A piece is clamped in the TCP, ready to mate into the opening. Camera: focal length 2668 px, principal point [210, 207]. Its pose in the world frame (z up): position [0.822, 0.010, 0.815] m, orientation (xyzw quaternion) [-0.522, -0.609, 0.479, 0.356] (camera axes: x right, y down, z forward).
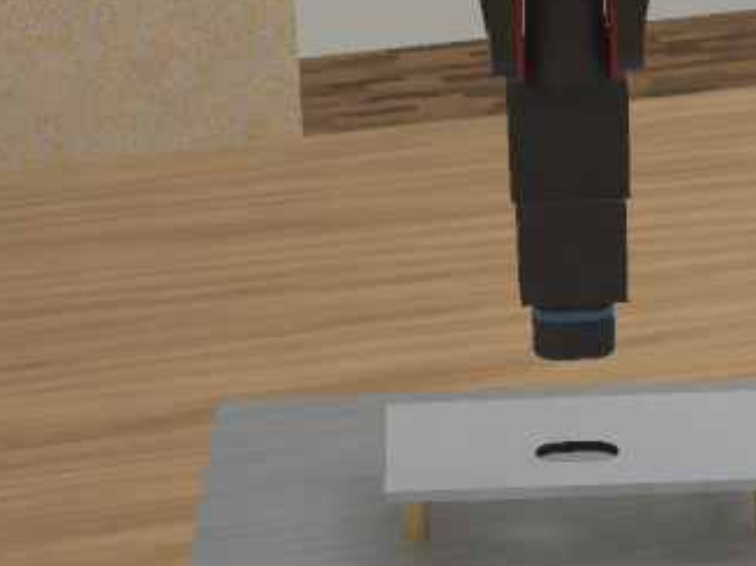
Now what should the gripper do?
It's lined up and straight, so guide it straight in.
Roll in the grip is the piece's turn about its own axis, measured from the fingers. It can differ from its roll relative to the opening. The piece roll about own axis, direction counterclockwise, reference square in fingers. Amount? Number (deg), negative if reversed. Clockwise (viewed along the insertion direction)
0
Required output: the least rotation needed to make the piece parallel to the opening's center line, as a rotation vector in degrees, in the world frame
[0, 0, 0]
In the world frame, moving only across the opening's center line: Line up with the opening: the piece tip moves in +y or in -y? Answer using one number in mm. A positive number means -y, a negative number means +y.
0
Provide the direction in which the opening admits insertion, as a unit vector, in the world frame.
[0.00, 0.00, -1.00]
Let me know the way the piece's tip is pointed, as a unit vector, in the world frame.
[0.00, 0.00, -1.00]
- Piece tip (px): [574, 351]
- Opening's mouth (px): [577, 451]
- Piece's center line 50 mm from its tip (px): [566, 101]
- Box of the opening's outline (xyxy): [535, 440, 619, 462]
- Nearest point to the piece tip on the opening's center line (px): [574, 351]
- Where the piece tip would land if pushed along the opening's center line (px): [577, 451]
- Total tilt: 0°
